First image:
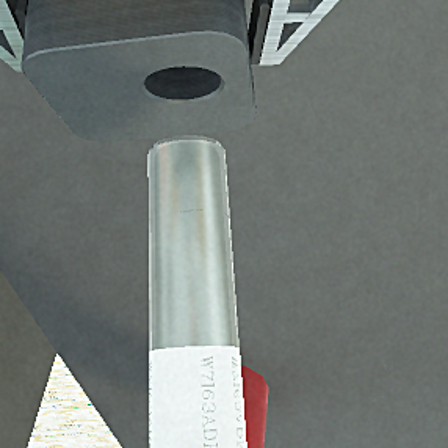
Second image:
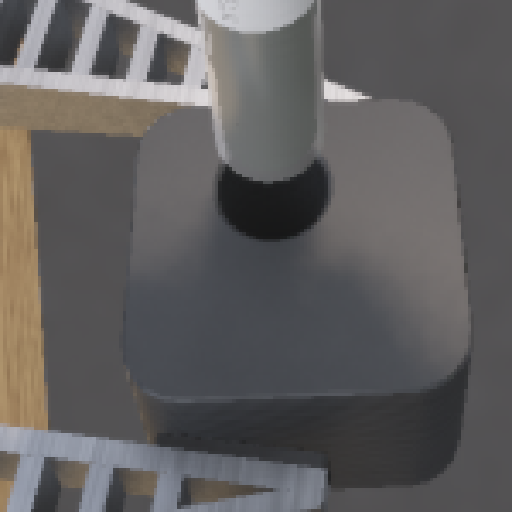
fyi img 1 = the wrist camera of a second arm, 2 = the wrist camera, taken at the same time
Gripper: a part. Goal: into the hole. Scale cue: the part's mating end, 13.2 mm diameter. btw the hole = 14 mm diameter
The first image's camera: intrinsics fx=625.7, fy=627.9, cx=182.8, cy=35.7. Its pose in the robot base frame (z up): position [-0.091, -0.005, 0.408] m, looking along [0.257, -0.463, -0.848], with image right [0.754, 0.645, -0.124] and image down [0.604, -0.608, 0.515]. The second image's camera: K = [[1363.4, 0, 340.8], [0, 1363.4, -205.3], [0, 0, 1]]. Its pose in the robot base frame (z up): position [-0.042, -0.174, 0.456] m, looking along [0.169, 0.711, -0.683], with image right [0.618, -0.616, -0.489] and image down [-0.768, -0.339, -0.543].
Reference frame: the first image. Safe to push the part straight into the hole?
Yes. It's lined up and straight, so slide it straight in.
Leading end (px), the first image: (186, 148)
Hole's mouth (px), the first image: (182, 86)
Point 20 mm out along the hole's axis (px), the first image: (187, 195)
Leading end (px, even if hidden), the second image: (270, 136)
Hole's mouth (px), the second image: (272, 186)
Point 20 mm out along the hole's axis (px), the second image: (264, 100)
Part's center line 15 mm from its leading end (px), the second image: (264, 66)
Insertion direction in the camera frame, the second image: [0.01, 0.70, 0.71]
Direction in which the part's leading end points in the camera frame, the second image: [0.01, 0.70, 0.71]
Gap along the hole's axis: 12 mm
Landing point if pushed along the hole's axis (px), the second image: (275, 185)
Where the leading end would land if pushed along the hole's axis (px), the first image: (184, 86)

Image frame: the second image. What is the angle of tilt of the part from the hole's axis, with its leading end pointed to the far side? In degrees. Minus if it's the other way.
0
